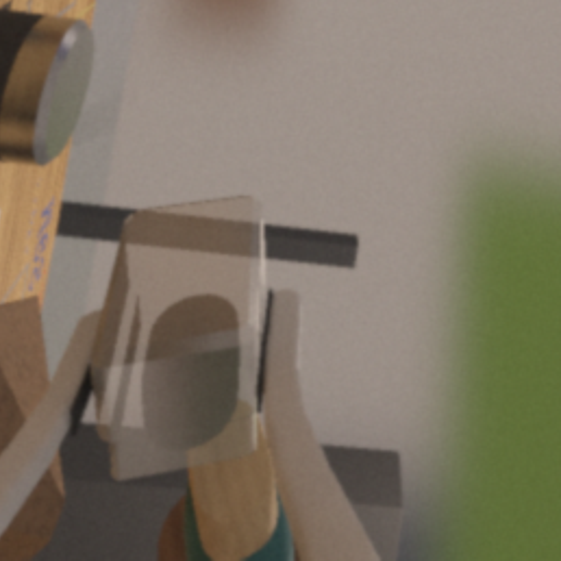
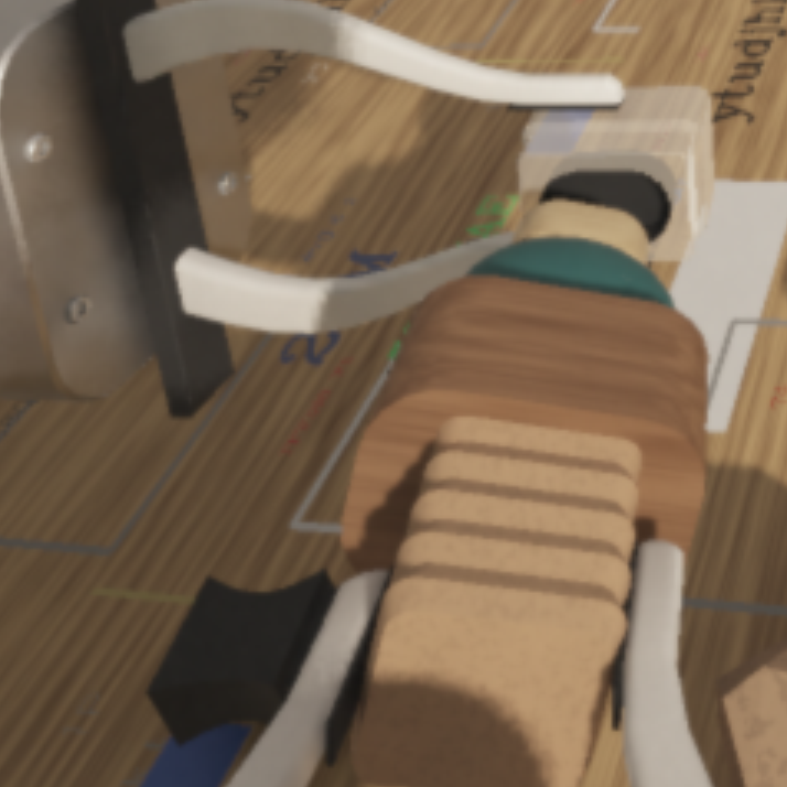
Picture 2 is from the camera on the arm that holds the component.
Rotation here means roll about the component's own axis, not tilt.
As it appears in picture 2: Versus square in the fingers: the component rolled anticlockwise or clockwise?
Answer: Clockwise
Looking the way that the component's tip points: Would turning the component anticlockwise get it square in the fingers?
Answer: Yes
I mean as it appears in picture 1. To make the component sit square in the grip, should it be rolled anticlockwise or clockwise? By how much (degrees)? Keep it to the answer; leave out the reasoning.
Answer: 16 degrees clockwise
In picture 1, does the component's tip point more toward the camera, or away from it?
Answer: Toward
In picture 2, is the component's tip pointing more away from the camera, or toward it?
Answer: Away
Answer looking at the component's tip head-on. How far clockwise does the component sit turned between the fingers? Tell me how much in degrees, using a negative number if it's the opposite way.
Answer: -16
